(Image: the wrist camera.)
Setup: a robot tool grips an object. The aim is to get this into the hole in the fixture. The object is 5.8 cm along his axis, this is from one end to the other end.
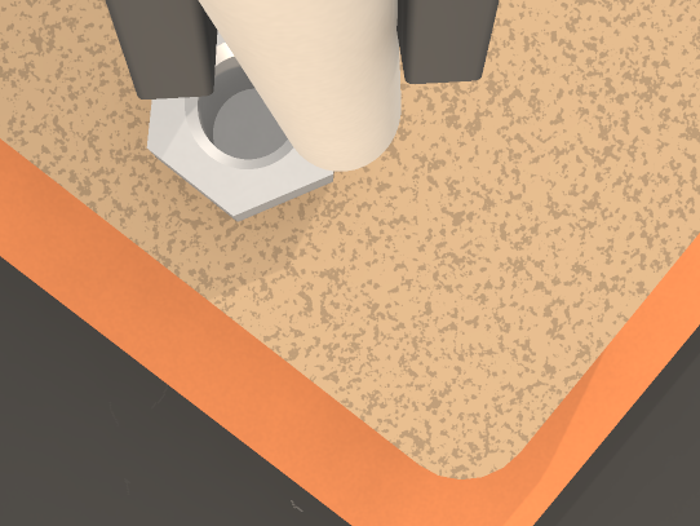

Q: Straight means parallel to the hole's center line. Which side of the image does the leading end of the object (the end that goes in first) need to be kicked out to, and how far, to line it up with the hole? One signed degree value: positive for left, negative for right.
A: 5°
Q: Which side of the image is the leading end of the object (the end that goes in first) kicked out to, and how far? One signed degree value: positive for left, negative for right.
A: -5°
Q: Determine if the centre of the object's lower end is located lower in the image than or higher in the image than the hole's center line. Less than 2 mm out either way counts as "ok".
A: lower
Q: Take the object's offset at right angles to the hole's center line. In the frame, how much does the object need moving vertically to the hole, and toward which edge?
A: 5.8 mm, toward the top edge
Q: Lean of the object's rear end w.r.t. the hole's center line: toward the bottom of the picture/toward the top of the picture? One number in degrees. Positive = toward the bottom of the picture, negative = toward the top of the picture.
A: 0
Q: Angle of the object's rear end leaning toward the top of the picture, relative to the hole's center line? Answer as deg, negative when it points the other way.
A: 0
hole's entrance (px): [246, 104]
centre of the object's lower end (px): [341, 109]
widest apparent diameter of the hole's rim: 106 px
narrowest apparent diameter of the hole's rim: 101 px
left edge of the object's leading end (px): [282, 111]
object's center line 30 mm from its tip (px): [312, 17]
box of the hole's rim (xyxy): [196, 51, 297, 157]
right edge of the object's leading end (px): [401, 108]
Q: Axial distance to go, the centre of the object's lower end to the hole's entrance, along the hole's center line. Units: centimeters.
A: Hard to tell from nearly end-on: roughly 2.10 to 3.50 cm. A side view would help.
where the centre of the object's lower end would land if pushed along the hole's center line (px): [337, 151]
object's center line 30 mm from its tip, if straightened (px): [349, 16]
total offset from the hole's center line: 1.30 cm
